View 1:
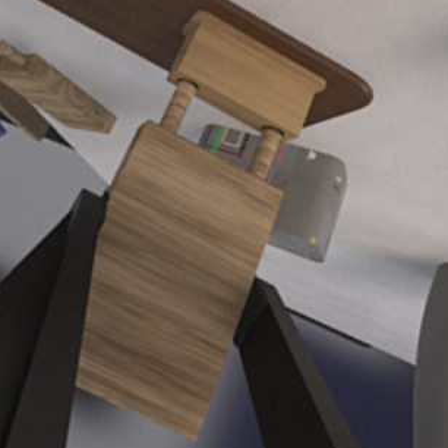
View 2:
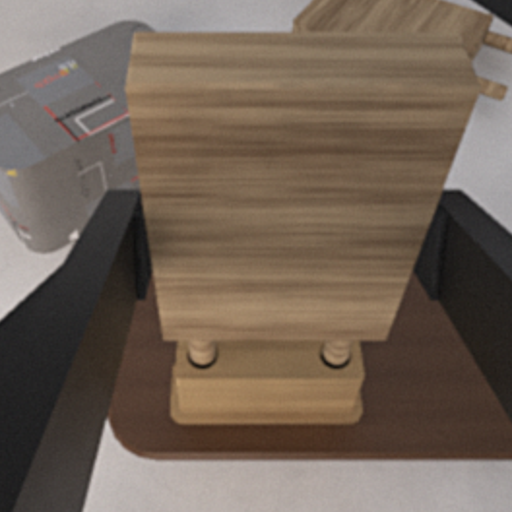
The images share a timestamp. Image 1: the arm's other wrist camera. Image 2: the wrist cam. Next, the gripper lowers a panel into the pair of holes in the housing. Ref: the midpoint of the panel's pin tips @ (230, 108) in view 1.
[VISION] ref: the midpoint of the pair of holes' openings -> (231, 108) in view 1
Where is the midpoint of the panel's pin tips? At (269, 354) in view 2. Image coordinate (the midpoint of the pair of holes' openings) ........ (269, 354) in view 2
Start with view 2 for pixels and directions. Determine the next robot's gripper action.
It's lined up and straight, so guide it straight in.
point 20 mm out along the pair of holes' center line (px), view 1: (202, 177)
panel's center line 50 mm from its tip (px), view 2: (286, 184)
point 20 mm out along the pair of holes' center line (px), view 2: (274, 300)
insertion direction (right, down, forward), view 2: [0.00, 0.67, 0.74]
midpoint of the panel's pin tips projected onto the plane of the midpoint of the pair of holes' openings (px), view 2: (269, 354)
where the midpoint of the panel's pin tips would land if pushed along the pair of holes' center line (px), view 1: (231, 108)
